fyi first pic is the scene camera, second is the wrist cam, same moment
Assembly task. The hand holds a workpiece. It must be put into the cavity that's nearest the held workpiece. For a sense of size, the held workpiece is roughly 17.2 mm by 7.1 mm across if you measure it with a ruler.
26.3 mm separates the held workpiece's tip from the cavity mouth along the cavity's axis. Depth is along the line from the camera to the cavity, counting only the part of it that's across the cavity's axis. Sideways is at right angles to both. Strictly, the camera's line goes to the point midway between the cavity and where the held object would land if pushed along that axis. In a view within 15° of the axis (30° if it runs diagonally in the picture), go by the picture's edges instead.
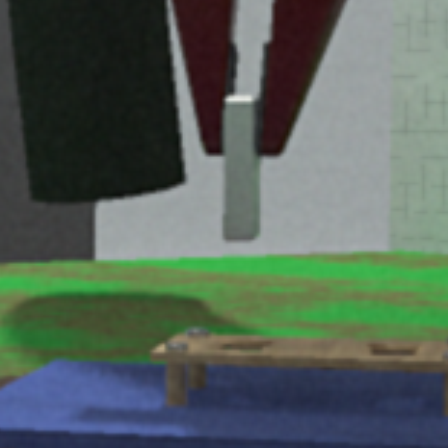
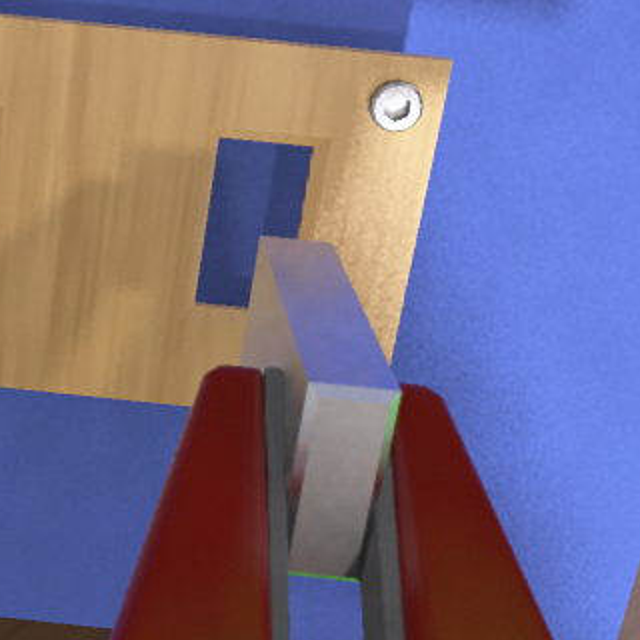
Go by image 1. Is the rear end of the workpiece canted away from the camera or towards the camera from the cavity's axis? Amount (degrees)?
0°
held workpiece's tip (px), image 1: (241, 240)
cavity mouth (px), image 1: (240, 345)
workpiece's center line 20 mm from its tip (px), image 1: (242, 160)
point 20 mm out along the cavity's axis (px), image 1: (241, 265)
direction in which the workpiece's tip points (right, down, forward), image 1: [-0.01, 1.00, 0.04]
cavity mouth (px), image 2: (253, 231)
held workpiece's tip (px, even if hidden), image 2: (281, 316)
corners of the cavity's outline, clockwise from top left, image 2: (219, 139), (316, 149), (286, 318), (194, 309)
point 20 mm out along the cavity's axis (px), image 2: (273, 293)
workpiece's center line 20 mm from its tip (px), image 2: (309, 403)
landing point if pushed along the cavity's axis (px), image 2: (253, 231)
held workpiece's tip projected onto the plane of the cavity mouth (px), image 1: (240, 345)
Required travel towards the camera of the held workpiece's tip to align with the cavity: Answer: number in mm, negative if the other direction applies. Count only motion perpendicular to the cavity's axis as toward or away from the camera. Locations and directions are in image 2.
0.0
